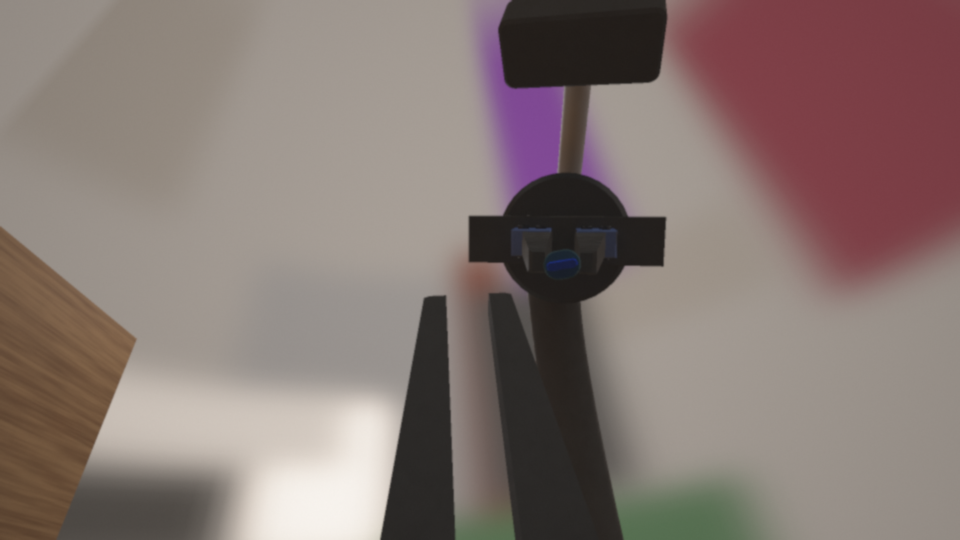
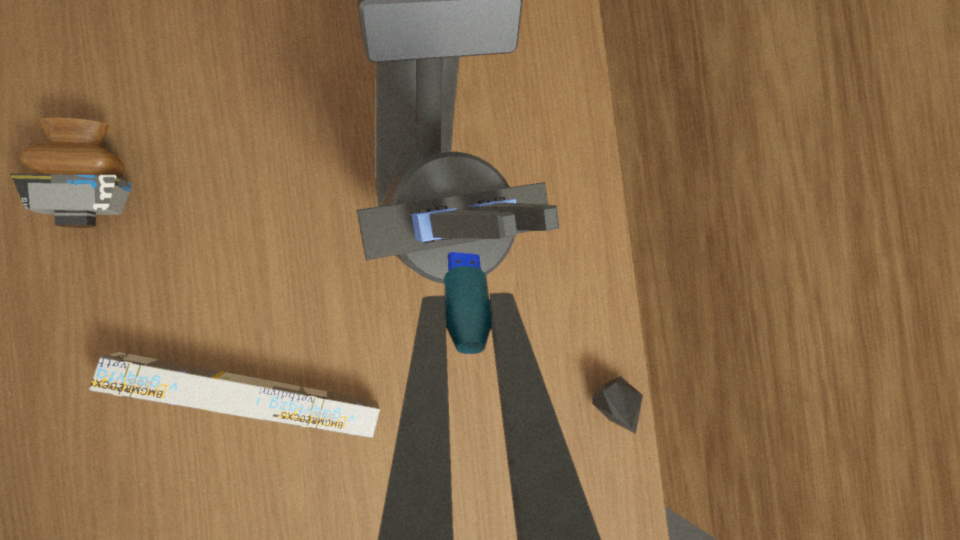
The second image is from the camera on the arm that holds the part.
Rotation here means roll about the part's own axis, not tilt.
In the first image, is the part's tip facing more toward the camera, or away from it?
toward
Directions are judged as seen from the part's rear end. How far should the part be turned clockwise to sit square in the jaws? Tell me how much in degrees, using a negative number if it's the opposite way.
-11
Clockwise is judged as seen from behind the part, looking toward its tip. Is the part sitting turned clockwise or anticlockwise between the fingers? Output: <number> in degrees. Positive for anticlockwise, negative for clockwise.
-11
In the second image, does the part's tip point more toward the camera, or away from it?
away
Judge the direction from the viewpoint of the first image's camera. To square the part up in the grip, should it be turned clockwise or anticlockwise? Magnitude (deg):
clockwise, 11°
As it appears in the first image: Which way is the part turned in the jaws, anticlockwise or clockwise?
anticlockwise
